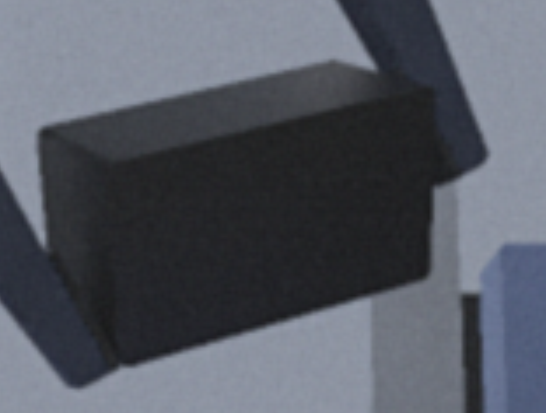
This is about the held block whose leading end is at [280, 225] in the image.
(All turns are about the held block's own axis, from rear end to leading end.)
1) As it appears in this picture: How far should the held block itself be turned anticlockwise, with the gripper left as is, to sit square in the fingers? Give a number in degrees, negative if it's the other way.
15
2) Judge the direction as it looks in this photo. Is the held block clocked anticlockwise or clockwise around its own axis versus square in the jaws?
Clockwise
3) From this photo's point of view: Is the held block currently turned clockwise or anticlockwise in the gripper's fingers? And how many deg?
Clockwise, 15 degrees
